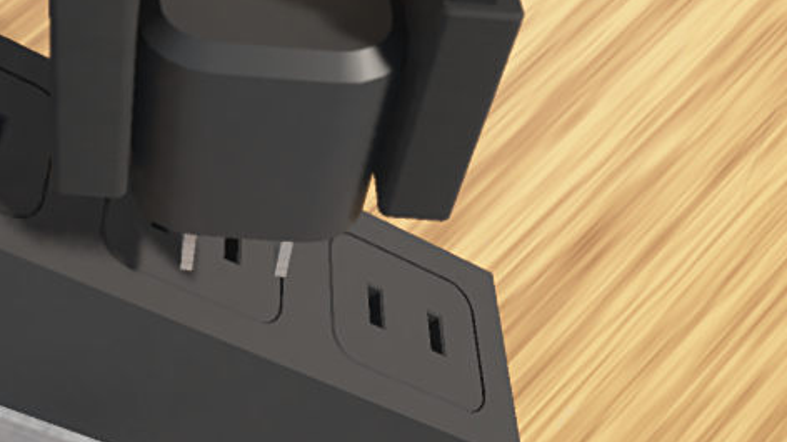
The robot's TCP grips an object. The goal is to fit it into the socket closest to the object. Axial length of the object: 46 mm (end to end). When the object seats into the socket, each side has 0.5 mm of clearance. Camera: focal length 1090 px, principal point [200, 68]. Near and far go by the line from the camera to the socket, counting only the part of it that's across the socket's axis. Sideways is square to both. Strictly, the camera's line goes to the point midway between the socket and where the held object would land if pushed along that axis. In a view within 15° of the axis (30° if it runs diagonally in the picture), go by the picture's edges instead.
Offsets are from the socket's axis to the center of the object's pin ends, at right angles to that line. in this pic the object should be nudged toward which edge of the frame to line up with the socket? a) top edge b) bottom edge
a
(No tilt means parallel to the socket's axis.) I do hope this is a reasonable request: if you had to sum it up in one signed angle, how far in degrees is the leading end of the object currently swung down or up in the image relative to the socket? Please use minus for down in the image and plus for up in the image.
-23.4°
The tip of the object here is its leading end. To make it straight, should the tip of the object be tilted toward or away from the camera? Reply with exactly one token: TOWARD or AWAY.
TOWARD
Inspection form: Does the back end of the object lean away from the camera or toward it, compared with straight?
The back end leans 16.0° toward the camera.
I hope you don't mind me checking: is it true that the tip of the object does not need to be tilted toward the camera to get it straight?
No
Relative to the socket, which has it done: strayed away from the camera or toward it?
toward
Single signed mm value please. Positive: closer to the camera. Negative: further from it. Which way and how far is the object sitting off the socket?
10.8
